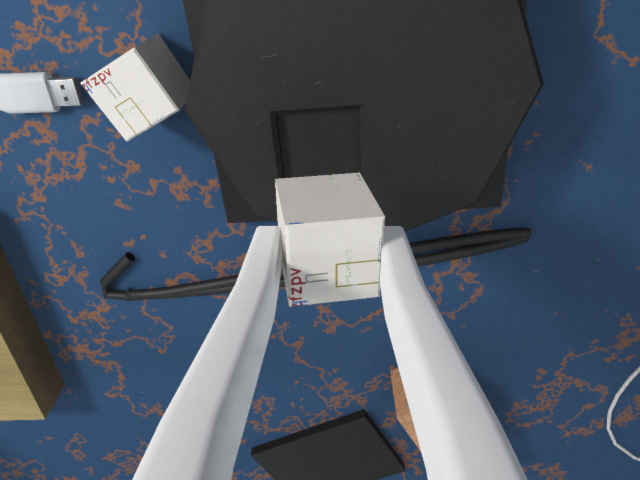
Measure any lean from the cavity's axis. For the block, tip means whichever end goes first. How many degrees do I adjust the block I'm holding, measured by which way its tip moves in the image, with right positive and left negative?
10.1°
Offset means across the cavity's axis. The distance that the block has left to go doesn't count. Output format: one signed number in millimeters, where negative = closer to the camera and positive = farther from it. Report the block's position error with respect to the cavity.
7
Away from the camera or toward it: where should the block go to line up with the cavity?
Toward it
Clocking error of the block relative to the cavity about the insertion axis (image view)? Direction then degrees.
CW 4.0 deg
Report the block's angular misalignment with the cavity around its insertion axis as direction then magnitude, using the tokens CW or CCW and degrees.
CW 4.0
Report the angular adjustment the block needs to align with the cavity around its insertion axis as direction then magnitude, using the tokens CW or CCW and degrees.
CCW 4.0
